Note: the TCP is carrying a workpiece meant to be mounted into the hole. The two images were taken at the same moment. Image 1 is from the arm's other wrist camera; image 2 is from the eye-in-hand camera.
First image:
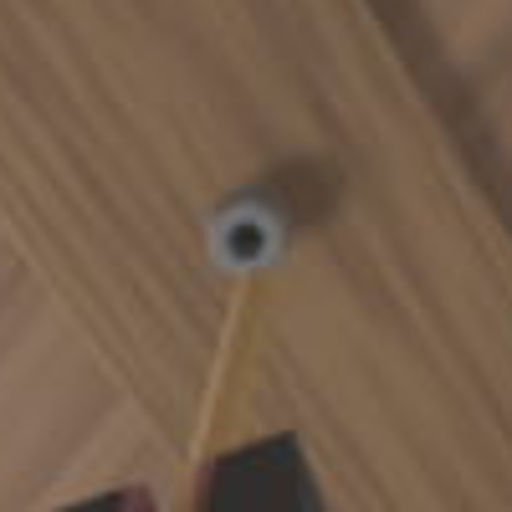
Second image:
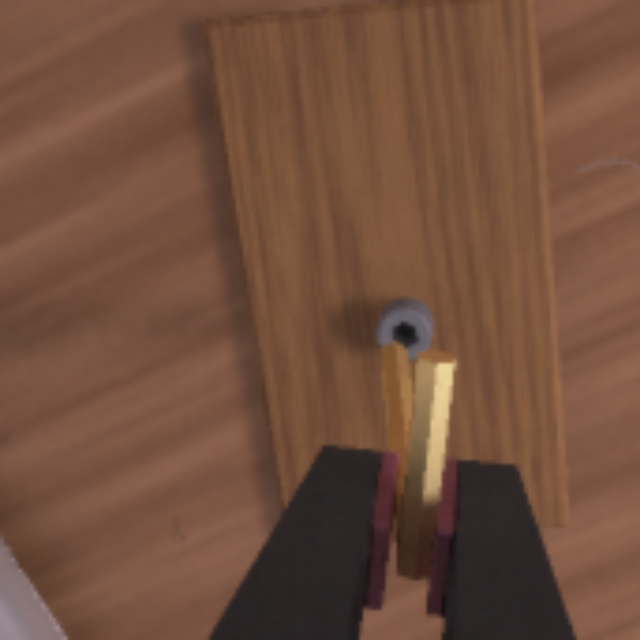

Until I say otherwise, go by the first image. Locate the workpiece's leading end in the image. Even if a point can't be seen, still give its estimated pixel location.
[257, 283]

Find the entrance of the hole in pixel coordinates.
[247, 241]

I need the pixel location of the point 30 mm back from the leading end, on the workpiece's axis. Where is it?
[220, 430]

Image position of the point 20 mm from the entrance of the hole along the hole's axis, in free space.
[242, 313]

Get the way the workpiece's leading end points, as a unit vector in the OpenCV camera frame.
[0.11, -0.47, 0.87]

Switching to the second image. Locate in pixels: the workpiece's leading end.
[393, 353]

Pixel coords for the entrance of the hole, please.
[403, 335]

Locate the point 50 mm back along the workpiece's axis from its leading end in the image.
[412, 530]

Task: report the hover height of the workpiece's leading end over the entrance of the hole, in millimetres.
10.1 mm

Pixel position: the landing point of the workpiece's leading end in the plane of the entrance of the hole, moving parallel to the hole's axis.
[398, 327]

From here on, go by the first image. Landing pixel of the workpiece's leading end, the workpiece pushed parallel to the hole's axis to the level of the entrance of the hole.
[259, 248]

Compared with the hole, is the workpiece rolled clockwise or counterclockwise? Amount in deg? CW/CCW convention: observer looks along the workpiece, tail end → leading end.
Hard to tell from this view: somewhere between 28.0° clockwise and 6.0° counterclockwise. A closer look or another angle would help.

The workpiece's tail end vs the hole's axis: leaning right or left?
left

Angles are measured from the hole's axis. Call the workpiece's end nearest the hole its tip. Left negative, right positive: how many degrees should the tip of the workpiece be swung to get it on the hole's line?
-4.4°

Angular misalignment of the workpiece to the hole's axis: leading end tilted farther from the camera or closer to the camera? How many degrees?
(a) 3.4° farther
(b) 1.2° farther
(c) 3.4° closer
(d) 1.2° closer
c

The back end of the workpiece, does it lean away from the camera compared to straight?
Yes

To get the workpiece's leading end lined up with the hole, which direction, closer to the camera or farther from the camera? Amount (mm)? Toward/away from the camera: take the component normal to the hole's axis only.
closer, 0.7 mm

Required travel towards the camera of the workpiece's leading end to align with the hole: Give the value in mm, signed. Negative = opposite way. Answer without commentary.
0.7
